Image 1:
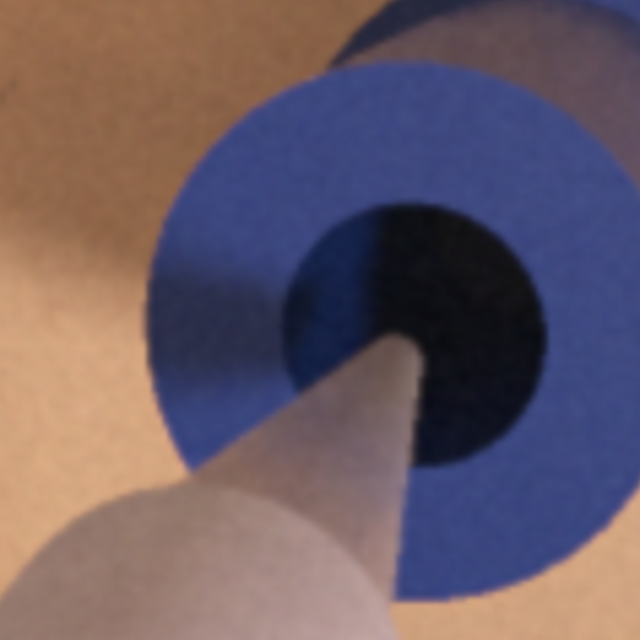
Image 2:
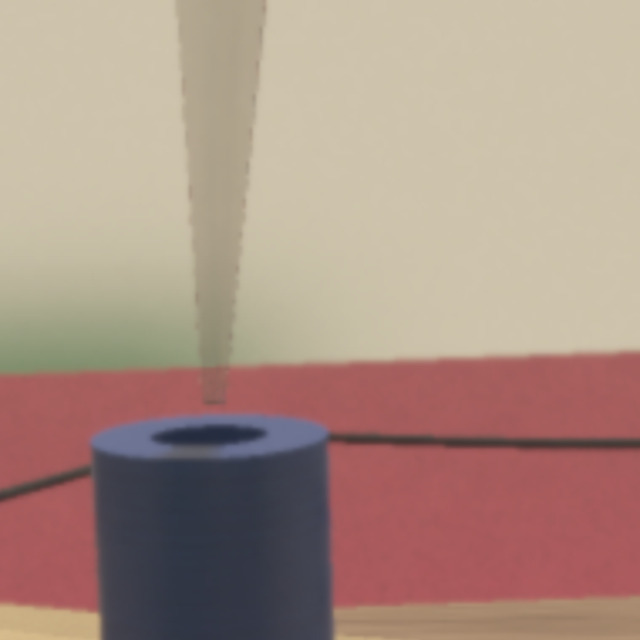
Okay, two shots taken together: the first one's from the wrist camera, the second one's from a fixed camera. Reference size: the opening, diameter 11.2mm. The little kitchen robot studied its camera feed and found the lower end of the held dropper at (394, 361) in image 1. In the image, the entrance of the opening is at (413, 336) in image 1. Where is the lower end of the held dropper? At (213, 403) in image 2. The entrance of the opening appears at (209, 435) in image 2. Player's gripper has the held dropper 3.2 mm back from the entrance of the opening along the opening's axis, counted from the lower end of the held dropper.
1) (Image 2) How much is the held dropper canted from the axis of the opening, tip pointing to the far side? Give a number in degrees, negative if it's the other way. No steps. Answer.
0
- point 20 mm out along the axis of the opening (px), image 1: (346, 403)
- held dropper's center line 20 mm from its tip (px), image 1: (334, 462)
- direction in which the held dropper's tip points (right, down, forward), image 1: [0.01, -0.34, 0.94]
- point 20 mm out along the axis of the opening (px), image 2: (200, 224)
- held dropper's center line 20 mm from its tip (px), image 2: (217, 190)
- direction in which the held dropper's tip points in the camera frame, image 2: [-0.02, 0.98, 0.18]
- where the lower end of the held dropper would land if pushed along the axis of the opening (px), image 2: (215, 436)
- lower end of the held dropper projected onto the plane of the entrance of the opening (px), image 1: (404, 351)
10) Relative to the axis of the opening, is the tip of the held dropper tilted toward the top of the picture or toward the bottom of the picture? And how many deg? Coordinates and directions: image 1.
3 deg up
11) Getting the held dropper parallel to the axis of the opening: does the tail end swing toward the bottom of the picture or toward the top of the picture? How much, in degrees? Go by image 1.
3 deg up
